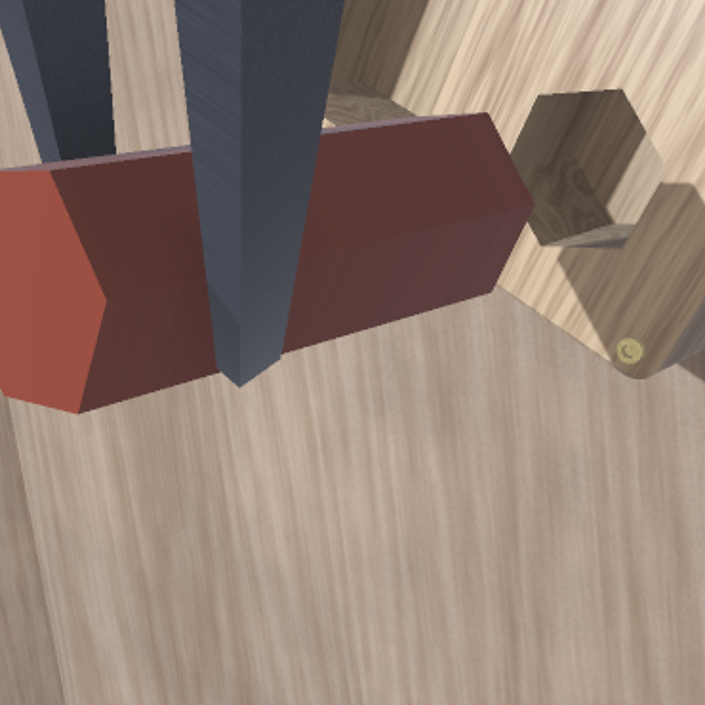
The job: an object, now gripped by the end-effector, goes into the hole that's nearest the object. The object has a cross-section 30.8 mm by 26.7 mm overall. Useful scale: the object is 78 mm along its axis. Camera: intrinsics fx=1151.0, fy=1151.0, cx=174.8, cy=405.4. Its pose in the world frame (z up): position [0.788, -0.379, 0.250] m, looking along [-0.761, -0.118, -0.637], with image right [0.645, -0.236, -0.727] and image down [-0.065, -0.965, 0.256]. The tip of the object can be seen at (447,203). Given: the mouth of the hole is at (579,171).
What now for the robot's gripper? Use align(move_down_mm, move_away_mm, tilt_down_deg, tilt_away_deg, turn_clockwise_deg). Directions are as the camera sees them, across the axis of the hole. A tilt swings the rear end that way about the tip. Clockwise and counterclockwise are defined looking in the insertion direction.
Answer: align(0.1, 0.2, 1, -2, 0)
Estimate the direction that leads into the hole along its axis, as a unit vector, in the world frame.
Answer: [0.00, 0.00, -1.00]
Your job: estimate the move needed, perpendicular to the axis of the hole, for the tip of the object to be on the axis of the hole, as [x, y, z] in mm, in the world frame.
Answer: [-0.2, -0.1, 0.0]
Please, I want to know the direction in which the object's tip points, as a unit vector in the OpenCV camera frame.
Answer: [0.76, -0.23, 0.61]
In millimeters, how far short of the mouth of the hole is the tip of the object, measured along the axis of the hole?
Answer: 41.0 mm
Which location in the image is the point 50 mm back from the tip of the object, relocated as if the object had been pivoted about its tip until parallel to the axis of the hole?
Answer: (219,260)
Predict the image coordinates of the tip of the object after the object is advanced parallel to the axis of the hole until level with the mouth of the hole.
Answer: (580,170)
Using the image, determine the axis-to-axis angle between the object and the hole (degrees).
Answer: 3 degrees
